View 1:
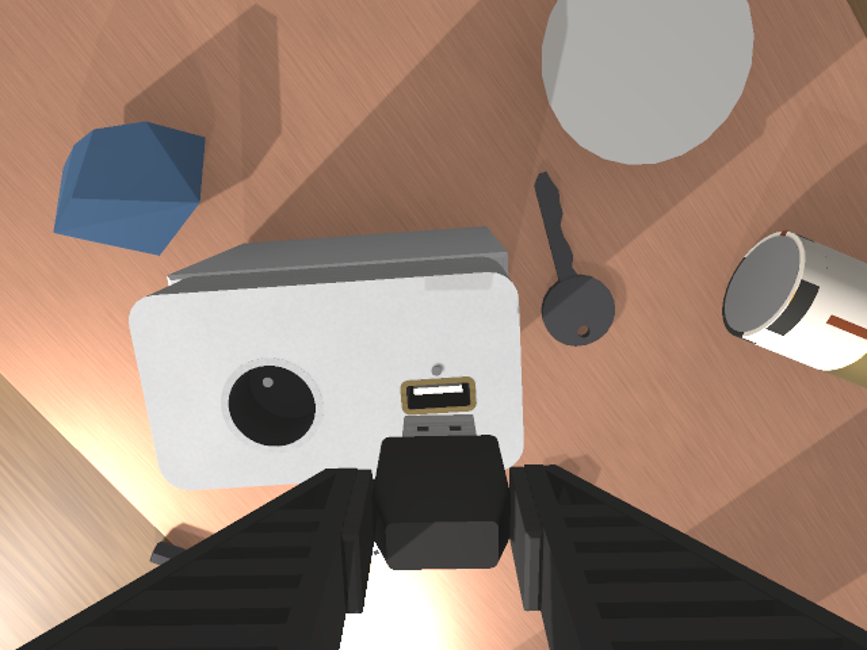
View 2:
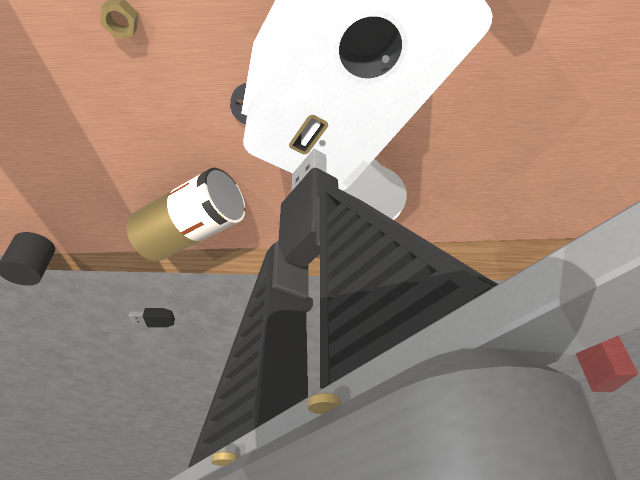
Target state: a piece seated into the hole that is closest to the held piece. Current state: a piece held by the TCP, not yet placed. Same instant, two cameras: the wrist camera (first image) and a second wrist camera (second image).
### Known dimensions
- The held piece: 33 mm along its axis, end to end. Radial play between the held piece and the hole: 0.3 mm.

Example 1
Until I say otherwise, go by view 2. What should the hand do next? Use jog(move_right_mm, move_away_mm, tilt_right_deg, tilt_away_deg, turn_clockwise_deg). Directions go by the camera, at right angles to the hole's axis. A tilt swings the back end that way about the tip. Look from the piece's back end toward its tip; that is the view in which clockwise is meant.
jog(-0.1, -0.1, 0, 0, -3)
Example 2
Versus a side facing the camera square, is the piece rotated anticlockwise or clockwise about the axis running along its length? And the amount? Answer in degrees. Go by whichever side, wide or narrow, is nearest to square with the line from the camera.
clockwise, 34 degrees
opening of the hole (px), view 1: (438, 395)
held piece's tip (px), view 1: (439, 426)
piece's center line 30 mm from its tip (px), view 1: (441, 529)
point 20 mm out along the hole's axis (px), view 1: (439, 441)
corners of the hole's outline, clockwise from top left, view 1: (405, 386), (469, 381), (470, 405), (407, 409)
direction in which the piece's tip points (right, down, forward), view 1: [0.00, -0.27, 0.96]
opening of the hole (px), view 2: (308, 135)
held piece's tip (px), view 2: (308, 164)
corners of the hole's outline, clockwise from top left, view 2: (311, 117), (325, 124), (305, 151), (291, 145)
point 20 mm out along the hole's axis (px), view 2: (308, 176)
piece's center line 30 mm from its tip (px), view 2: (308, 239)
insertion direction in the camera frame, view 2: [-0.02, -0.75, 0.66]
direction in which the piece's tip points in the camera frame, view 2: [-0.01, -0.75, 0.66]
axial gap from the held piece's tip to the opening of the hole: 14.5 mm
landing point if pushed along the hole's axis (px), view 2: (308, 135)
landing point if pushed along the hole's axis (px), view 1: (438, 395)
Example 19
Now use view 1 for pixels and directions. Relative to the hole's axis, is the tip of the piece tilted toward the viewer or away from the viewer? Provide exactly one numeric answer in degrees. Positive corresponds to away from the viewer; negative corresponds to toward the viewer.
0
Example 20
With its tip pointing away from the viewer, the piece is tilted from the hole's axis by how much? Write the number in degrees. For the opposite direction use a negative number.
0
